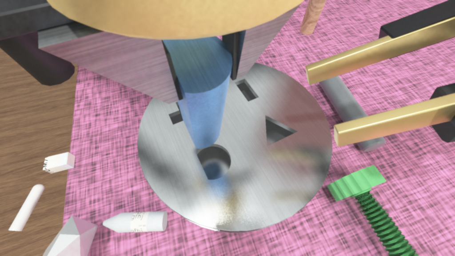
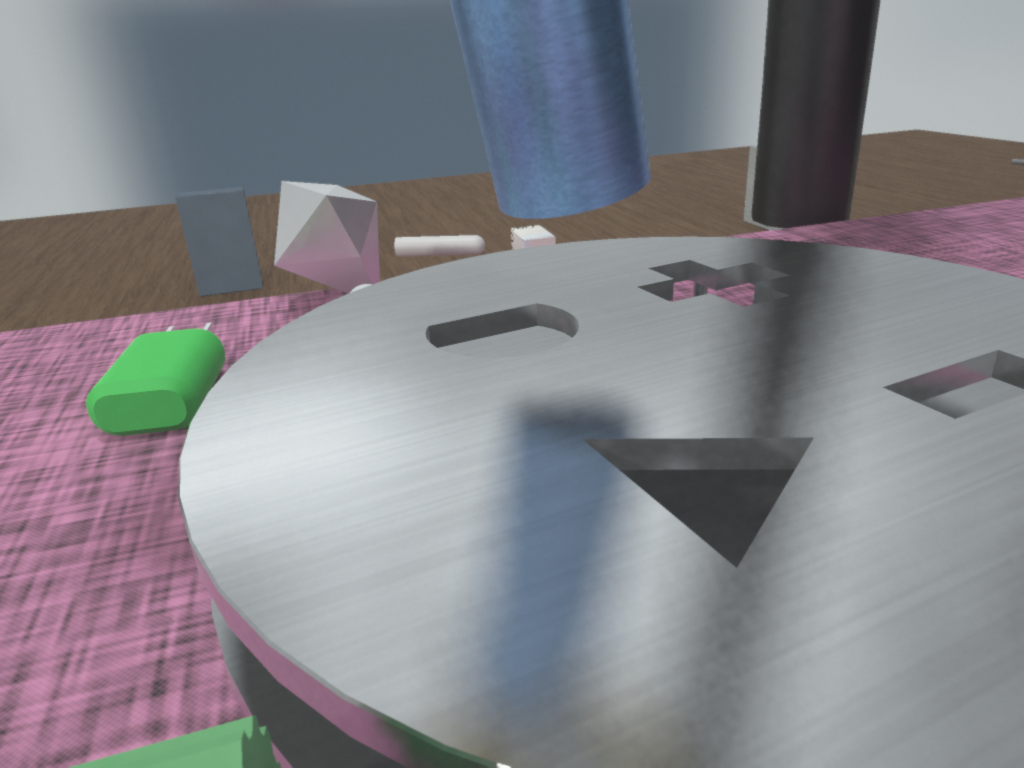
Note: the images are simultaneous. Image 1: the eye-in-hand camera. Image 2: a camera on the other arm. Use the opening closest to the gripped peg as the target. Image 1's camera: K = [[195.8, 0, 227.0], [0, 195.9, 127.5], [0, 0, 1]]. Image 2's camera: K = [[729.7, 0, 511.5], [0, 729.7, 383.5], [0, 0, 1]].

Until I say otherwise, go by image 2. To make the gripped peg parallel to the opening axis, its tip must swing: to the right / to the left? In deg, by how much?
left, 9.8°
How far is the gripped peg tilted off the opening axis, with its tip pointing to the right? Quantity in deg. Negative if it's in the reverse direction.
9.8
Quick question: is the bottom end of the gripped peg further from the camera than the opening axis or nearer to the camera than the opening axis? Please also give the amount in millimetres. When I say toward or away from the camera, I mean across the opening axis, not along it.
further, 9.8 mm
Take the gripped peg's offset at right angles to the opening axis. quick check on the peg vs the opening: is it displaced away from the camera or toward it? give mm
away from the camera, 9.8 mm
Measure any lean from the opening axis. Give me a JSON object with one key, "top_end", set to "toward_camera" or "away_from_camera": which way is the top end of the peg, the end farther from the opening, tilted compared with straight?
{"top_end": "toward_camera"}
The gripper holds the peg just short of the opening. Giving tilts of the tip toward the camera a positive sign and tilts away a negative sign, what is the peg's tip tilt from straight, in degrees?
-5.3°
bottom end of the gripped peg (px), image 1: x=200, y=128
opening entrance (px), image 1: x=212, y=160
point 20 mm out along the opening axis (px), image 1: x=210, y=152
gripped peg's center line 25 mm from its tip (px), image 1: x=199, y=117
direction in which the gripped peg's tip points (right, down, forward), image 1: [-0.10, 0.36, 0.93]
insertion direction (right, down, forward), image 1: [-0.01, 0.51, 0.86]
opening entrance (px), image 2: x=502, y=327
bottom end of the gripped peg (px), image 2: x=573, y=189
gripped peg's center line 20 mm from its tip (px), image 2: x=558, y=104
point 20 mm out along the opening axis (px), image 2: x=497, y=248
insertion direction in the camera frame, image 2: [0.05, 0.90, 0.43]
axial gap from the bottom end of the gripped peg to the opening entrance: 31.3 mm
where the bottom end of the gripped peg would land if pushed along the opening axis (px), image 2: x=575, y=311
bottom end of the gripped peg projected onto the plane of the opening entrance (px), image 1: x=203, y=144
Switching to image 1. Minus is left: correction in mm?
5.2 mm
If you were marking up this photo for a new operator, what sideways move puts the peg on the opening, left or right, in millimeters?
Right, 5.2 mm
